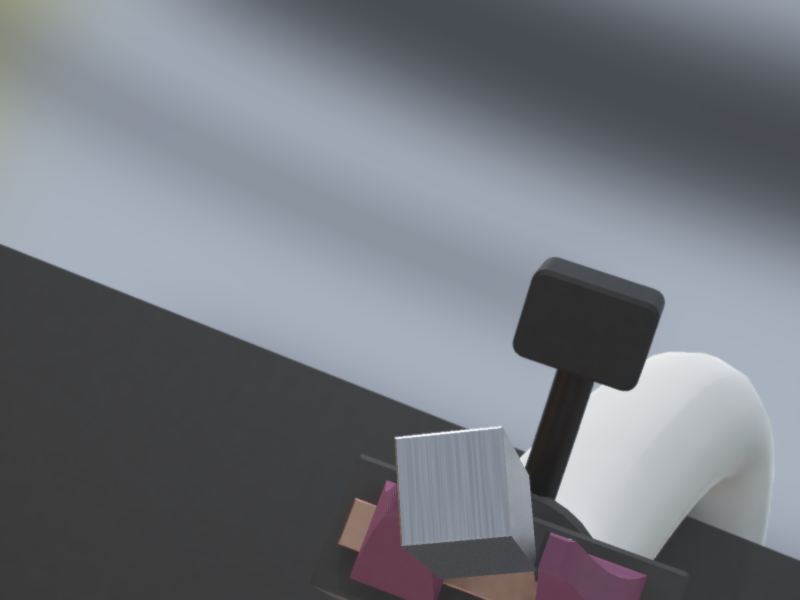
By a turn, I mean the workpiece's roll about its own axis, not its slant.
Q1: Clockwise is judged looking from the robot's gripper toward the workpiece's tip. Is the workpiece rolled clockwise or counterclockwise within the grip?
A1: Clockwise
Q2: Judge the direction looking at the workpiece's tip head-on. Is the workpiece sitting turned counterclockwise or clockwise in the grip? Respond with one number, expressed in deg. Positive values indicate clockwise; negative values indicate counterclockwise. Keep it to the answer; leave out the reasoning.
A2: -24.5
